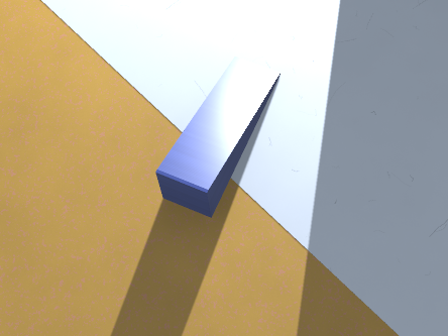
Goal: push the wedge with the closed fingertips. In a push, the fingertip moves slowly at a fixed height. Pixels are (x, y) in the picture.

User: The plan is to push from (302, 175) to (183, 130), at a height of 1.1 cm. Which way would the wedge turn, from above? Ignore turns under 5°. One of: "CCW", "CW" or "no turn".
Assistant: CCW
